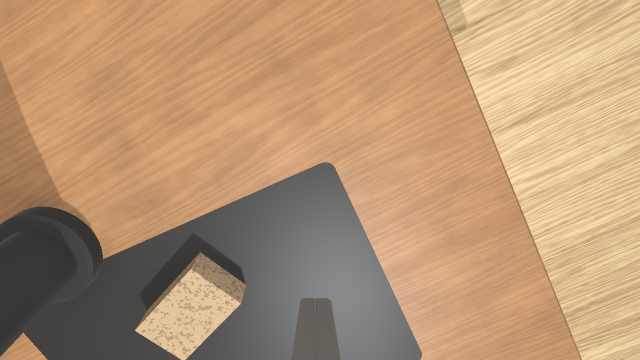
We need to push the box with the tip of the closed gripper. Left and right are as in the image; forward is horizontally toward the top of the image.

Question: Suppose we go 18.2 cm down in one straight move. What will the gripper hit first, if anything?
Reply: Nothing
